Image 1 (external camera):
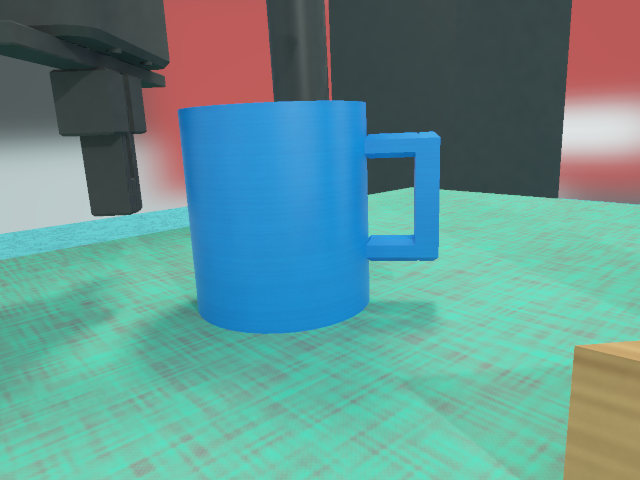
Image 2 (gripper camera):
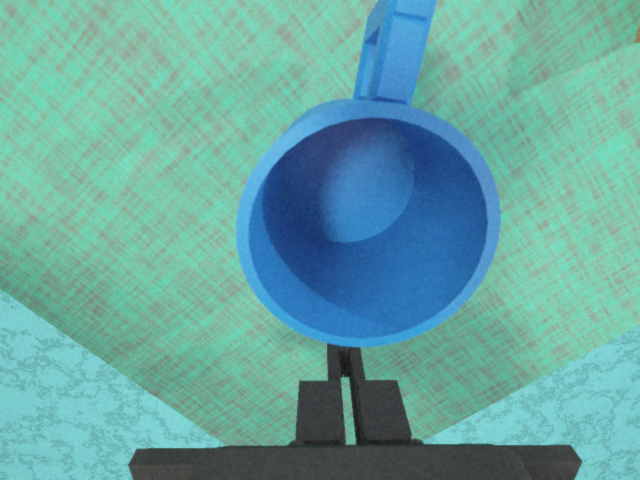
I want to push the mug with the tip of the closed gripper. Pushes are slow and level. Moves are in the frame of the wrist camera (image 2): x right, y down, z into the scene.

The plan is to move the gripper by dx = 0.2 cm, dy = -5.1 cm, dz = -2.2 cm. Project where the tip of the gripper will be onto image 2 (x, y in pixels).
(351, 230)

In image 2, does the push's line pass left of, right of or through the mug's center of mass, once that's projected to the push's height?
Through it

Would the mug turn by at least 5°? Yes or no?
No

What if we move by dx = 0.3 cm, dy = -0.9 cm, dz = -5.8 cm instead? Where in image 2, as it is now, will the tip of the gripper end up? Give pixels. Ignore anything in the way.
(365, 368)

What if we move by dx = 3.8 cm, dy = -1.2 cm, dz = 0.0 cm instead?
(422, 315)

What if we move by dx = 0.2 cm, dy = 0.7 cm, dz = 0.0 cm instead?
(345, 357)
